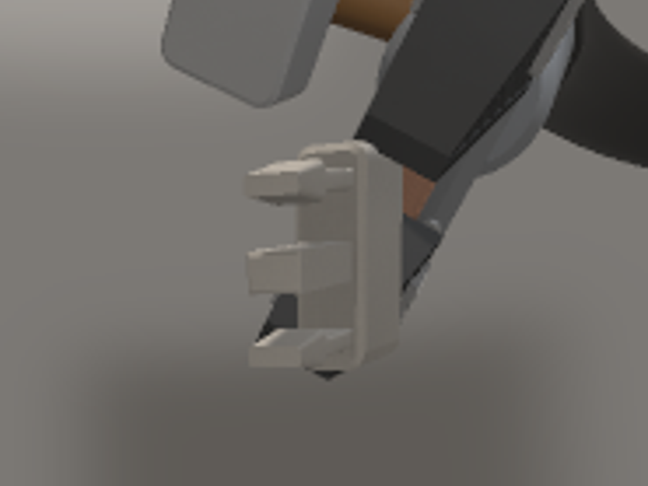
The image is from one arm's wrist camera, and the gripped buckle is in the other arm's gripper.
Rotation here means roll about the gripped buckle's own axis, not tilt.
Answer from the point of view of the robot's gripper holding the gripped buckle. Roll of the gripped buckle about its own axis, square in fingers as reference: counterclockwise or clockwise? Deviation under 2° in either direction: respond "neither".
clockwise
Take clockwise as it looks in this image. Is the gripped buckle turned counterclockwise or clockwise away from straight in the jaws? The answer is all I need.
counterclockwise
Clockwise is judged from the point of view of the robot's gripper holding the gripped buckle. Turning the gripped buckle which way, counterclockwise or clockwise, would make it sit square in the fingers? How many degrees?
counterclockwise, 32°
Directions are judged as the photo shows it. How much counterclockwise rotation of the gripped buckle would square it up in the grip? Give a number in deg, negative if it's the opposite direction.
-32
